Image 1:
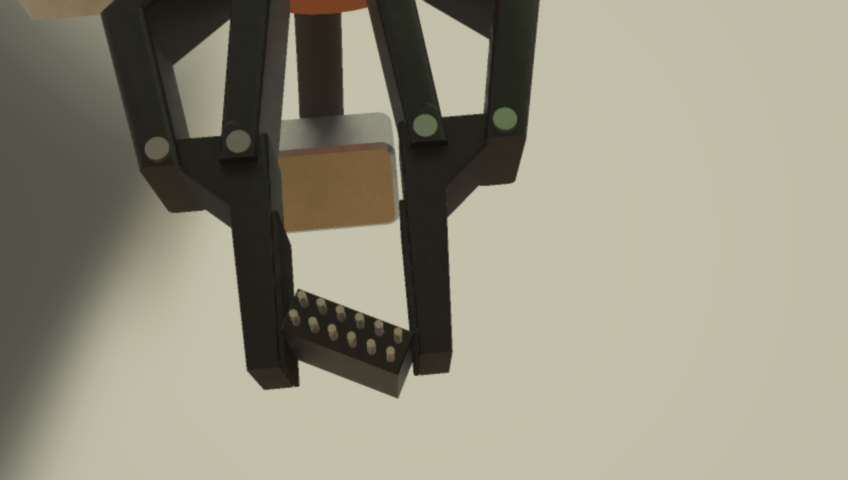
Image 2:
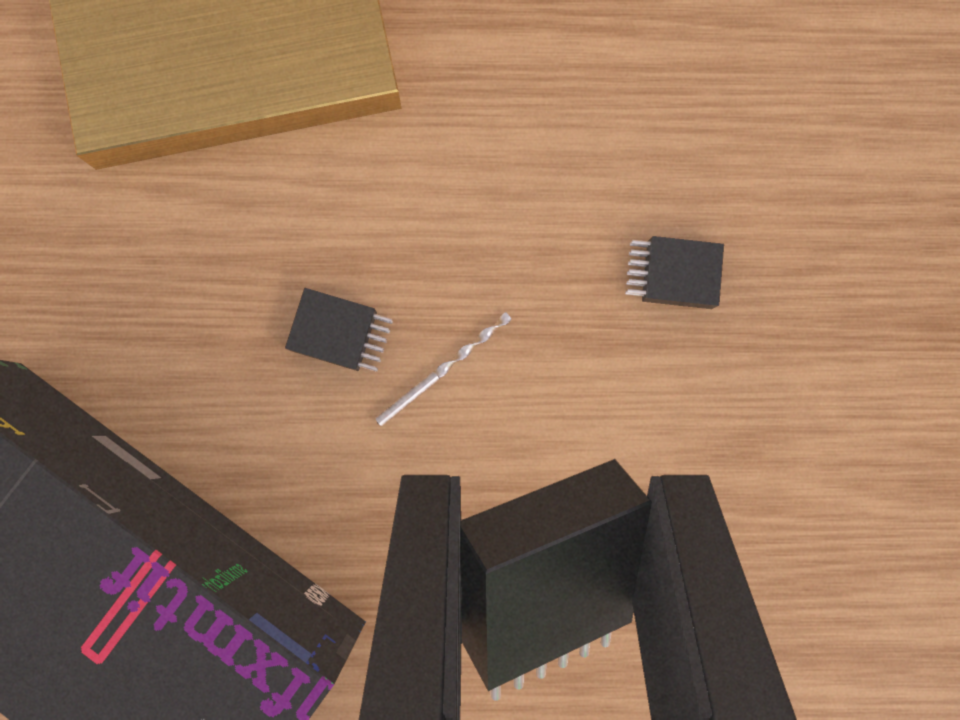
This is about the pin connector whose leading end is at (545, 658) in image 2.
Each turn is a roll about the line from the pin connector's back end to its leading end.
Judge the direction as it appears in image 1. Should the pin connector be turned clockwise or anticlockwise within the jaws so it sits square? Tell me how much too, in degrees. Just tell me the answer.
anticlockwise, 26 degrees

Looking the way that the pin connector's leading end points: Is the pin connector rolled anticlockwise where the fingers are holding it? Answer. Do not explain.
yes

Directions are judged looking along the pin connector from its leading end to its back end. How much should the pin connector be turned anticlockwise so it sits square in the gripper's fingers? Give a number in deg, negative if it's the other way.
+26

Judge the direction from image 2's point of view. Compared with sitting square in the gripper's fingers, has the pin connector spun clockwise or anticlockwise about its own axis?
anticlockwise

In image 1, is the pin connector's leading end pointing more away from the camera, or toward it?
toward
